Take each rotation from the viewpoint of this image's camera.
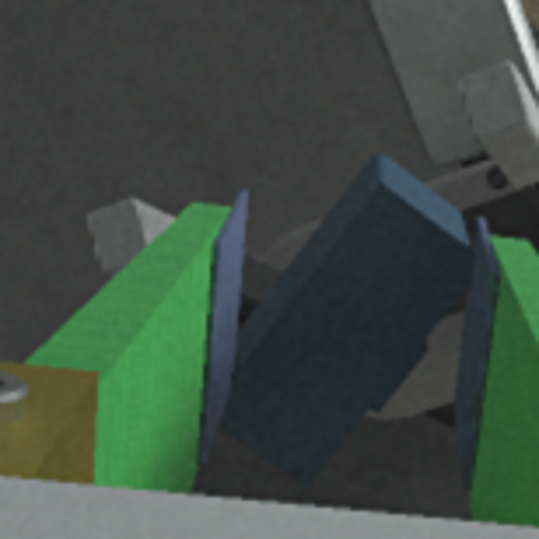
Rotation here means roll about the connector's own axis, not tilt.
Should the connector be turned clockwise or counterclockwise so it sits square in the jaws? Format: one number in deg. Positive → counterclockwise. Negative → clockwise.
31
